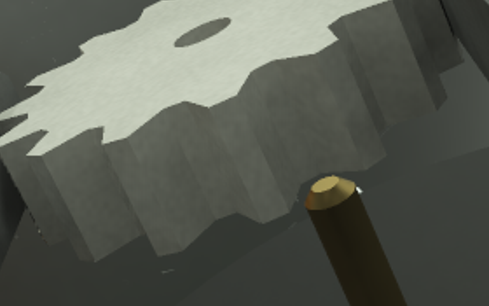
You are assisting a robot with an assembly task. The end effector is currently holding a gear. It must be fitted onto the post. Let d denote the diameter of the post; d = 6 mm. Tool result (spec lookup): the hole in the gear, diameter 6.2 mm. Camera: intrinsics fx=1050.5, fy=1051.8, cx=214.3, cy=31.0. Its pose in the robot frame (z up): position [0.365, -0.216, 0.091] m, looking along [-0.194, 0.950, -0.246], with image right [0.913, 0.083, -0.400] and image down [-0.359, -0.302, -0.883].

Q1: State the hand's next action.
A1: Shift the gear 5.2 mm to the right and 6.2 mm further from the camera. Then push it straight on.

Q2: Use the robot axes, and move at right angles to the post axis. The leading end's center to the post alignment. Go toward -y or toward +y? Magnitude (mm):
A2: +y, 7.0 mm

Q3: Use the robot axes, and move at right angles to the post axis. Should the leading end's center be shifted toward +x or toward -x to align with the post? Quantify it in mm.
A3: +x, 3.9 mm

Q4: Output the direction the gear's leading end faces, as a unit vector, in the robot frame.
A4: [0.00, 0.00, -1.00]

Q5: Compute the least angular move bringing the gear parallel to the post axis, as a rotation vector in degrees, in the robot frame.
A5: [0, 0, 0]

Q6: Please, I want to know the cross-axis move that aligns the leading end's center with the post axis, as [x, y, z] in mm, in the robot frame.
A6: [3.9, 7.0, 0.0]
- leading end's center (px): (245, 126)
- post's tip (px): (325, 184)
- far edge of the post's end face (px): (322, 178)
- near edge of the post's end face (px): (327, 189)
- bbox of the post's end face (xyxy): [311, 176, 338, 192]
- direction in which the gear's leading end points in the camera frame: [0.40, 0.88, 0.25]
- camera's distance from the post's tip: 11.7 cm
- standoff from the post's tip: 12.0 mm
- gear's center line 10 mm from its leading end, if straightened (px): (205, 39)
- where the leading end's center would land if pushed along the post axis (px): (290, 226)
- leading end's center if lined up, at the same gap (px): (283, 88)
